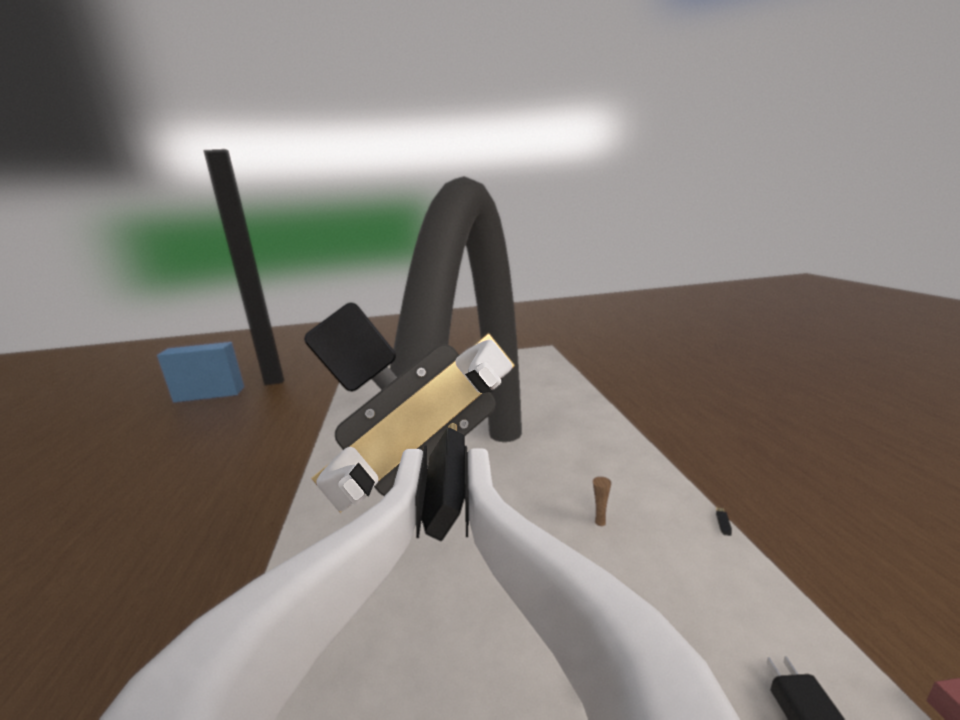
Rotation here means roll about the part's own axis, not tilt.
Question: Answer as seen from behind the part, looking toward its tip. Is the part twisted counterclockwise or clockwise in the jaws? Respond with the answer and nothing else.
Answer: clockwise
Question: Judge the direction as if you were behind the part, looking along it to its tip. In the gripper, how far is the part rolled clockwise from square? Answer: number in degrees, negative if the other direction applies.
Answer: +30
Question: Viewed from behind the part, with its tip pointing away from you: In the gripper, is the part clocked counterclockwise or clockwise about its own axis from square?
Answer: clockwise
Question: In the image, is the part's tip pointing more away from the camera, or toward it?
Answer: away
